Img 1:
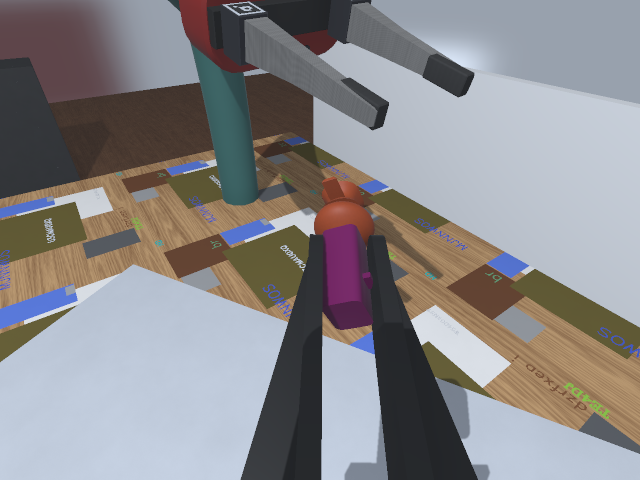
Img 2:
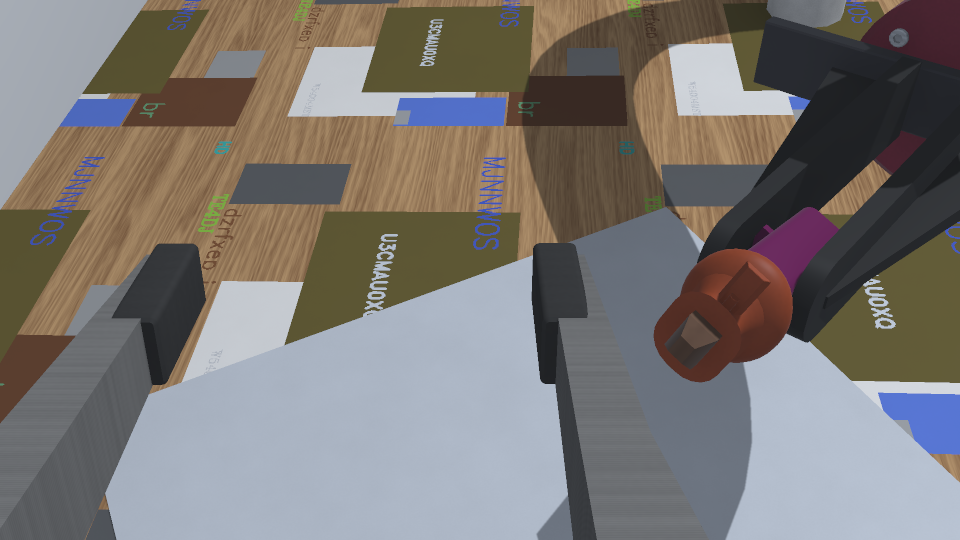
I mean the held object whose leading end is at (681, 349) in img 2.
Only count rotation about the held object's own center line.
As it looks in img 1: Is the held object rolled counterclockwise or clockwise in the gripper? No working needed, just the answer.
Counterclockwise
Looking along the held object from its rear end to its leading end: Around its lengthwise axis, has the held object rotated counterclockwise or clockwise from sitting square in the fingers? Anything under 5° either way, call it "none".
Counterclockwise
